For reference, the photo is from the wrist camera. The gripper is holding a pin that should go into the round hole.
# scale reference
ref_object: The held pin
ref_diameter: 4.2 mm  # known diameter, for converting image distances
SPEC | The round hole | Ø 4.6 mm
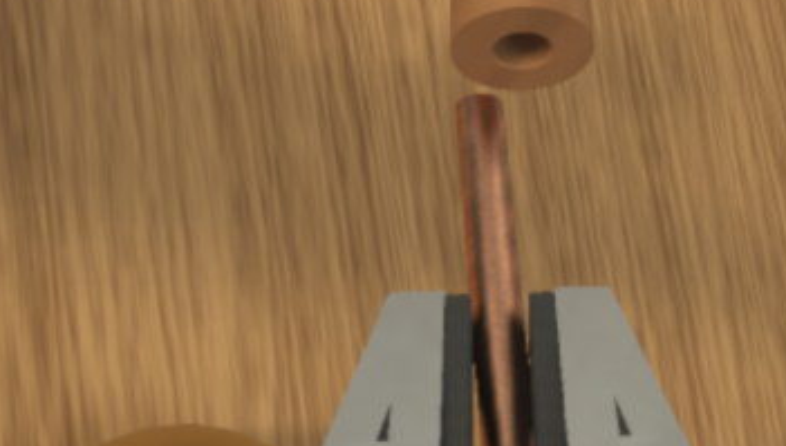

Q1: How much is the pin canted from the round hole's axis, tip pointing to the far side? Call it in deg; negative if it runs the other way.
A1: 0
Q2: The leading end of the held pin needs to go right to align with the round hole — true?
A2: Yes
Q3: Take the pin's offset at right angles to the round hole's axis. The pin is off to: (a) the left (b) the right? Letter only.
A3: a
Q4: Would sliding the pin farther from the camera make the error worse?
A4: Yes
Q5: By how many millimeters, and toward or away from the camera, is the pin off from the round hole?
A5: 7.3 mm away from the camera.
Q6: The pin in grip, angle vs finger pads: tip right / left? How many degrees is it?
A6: Left, 3°
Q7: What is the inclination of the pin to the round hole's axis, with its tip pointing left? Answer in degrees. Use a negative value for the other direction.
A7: 3
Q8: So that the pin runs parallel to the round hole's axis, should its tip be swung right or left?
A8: Right
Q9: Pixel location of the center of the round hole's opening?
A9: (521, 51)
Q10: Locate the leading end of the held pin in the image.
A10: (478, 103)
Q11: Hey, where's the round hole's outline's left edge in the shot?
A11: (493, 52)
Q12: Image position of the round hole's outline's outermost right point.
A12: (550, 50)
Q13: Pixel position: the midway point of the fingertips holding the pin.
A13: (500, 316)
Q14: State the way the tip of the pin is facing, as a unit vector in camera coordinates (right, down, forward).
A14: [-0.07, -0.90, 0.43]
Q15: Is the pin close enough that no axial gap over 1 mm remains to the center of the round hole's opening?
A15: Yes
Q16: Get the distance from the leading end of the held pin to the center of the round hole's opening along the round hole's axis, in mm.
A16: 0.3 mm
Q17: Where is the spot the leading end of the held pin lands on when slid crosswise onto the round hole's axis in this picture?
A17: (522, 54)
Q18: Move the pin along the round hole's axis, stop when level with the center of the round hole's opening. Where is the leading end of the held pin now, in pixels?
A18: (478, 101)
